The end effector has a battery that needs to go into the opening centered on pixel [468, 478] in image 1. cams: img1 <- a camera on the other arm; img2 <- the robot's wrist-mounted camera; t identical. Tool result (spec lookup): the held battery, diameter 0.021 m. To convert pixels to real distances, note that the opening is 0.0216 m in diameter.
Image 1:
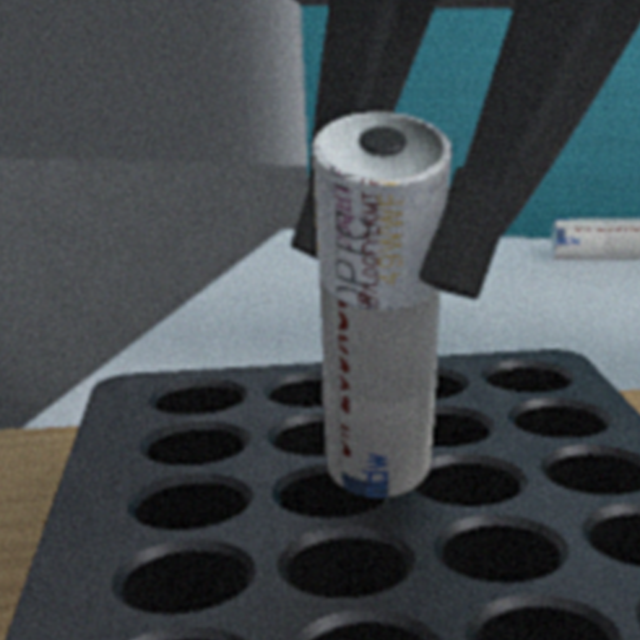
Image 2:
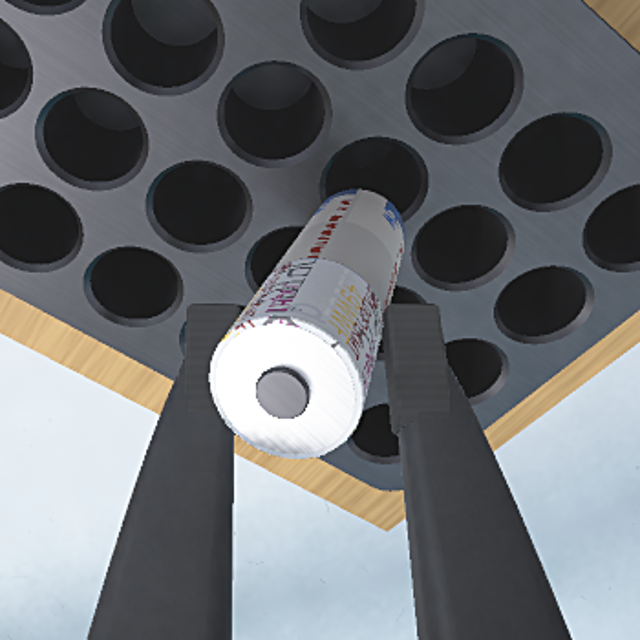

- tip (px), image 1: (378, 459)
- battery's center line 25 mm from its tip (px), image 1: (379, 367)
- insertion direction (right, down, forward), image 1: [0.00, 0.90, 0.43]
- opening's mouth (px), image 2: (295, 269)
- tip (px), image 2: (357, 234)
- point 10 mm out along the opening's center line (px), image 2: (297, 294)
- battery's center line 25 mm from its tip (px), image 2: (339, 272)
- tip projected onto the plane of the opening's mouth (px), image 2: (355, 224)
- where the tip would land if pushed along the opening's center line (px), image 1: (378, 478)
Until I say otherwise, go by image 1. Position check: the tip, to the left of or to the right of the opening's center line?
left
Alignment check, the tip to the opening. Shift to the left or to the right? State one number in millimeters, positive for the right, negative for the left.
18.3
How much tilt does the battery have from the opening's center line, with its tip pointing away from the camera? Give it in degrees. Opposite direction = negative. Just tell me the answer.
21
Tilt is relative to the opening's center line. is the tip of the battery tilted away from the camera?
yes
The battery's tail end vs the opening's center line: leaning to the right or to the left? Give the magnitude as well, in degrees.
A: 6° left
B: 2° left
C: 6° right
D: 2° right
D
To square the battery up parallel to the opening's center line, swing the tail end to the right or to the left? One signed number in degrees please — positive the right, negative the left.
-2
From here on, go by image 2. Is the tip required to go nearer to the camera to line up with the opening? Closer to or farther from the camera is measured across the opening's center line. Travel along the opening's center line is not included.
no
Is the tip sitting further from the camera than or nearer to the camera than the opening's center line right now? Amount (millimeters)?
9.9 mm nearer
